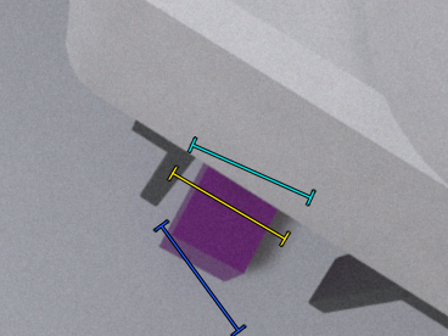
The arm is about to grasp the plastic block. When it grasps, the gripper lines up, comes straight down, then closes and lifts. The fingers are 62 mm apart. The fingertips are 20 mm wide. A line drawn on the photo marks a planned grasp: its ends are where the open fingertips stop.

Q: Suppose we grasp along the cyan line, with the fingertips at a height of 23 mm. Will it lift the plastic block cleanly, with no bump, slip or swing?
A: Yes.
